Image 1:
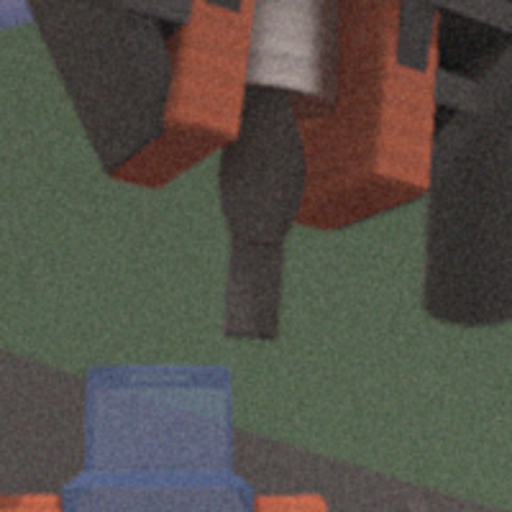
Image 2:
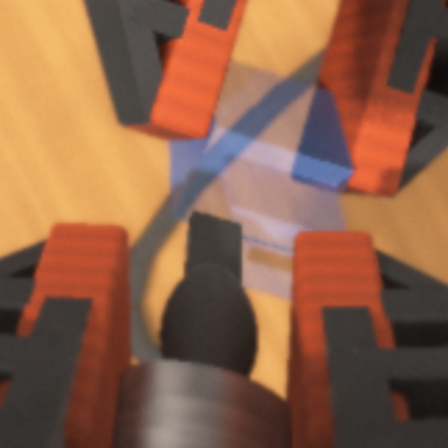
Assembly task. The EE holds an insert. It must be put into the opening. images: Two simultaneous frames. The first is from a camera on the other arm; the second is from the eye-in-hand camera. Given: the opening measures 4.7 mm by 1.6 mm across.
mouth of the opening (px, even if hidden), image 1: (159, 377)
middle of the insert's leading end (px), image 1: (250, 336)
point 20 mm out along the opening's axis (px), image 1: (161, 158)
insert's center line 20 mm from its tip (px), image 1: (266, 114)
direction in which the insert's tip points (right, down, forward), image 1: [-0.09, 0.94, -0.33]
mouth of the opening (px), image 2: (272, 260)
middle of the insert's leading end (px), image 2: (215, 222)
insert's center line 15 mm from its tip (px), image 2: (209, 339)
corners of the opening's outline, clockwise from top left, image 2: (251, 247), (300, 260), (292, 273), (244, 260)
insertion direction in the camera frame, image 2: [-0.08, -0.41, 0.91]
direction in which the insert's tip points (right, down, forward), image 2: [0.00, -0.37, 0.93]
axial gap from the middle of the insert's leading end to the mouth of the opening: 2 mm
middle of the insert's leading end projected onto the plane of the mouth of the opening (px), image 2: (213, 205)
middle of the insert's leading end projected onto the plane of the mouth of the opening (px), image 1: (250, 365)

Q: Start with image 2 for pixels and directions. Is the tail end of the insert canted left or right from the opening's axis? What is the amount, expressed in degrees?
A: 5° left

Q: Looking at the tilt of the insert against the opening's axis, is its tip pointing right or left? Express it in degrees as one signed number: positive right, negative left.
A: 5

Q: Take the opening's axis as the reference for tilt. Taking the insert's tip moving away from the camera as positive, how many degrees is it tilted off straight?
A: 3°

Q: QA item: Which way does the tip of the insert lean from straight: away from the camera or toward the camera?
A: The tip leans 3° away from the camera.

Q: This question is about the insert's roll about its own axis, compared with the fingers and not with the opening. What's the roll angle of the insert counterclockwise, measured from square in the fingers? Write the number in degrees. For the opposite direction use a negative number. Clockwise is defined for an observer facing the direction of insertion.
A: -18

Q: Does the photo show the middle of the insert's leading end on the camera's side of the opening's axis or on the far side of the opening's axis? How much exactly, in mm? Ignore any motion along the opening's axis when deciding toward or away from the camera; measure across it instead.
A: 7 mm to the camera's side

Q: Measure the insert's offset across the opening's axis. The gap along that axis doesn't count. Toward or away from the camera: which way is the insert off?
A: Toward the camera

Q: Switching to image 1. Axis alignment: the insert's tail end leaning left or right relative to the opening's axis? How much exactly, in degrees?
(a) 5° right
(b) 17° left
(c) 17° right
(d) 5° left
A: a
